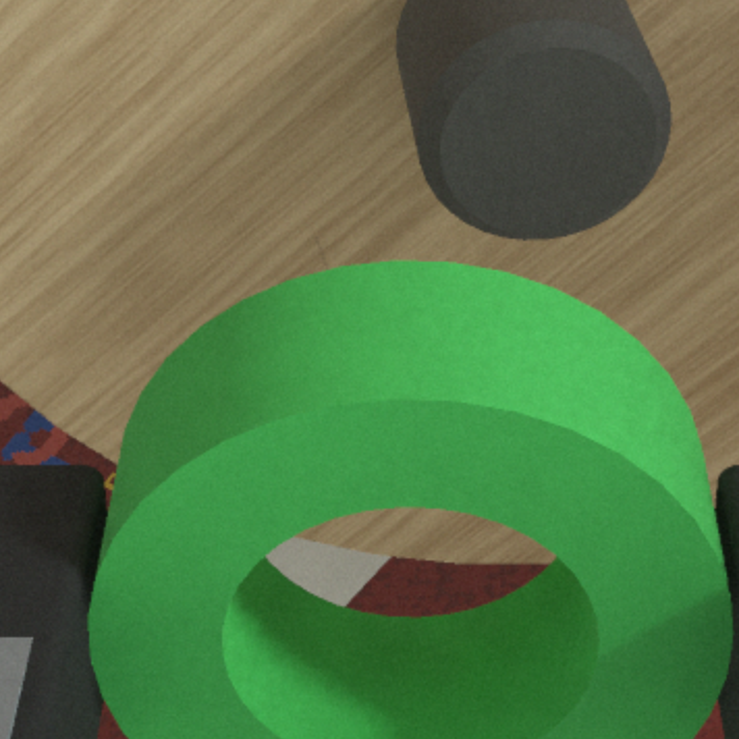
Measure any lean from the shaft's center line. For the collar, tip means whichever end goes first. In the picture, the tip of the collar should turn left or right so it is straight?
left
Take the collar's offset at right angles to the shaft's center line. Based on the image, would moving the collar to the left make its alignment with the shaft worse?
Yes
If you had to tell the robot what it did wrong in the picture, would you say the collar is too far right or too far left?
I'd say it's too far left.
